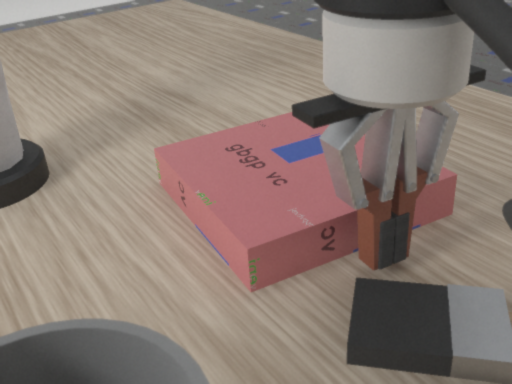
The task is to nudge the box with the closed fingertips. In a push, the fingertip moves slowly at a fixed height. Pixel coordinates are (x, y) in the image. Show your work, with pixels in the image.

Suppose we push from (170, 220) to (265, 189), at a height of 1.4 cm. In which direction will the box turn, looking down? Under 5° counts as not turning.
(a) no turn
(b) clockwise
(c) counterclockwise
Center of mass: (294, 179)
The line of the push goes through the center of mass.
That leaves almost no lever to turn it.
Answer: a
